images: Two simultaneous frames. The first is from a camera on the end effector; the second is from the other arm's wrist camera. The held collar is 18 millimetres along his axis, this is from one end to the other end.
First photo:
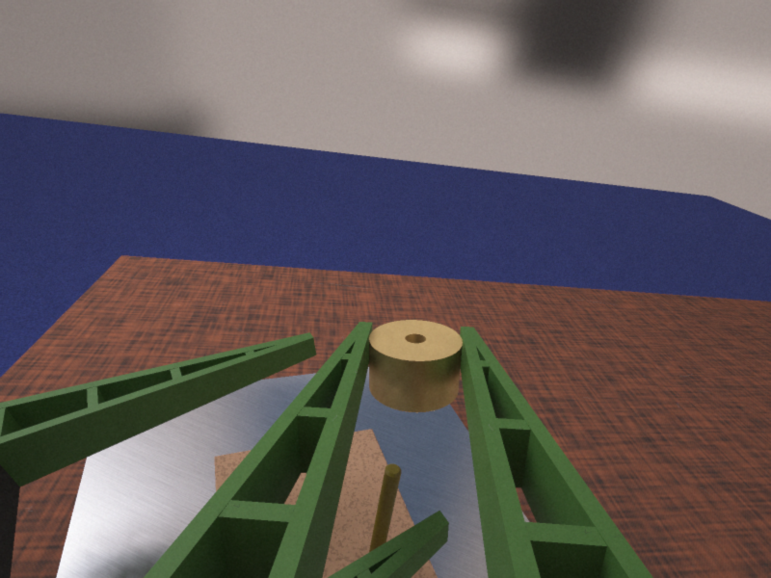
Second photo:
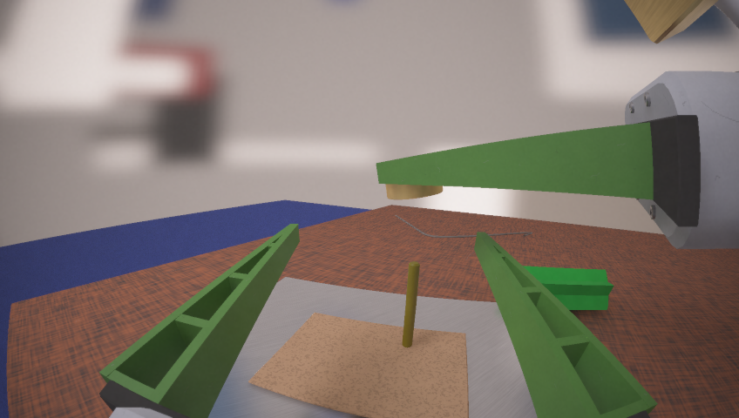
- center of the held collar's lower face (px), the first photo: (413, 386)
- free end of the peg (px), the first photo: (393, 468)
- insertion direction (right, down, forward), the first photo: [-0.14, 0.87, 0.47]
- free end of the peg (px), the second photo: (414, 262)
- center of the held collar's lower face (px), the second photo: (415, 194)
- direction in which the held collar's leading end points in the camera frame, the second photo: [0.15, 0.97, 0.17]
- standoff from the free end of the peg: 36.9 mm
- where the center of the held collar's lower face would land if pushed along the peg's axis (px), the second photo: (411, 261)
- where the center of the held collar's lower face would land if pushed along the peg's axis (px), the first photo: (397, 463)

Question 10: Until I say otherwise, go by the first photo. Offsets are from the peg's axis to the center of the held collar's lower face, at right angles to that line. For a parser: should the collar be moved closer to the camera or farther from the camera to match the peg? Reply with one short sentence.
It should be moved closer to the camera.

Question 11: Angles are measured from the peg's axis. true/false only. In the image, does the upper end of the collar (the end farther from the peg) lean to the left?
true

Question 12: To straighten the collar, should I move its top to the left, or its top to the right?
Top to the right

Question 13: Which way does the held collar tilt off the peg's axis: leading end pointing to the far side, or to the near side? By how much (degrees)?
6 degrees to the near side

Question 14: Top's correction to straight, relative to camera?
6° toward the camera.
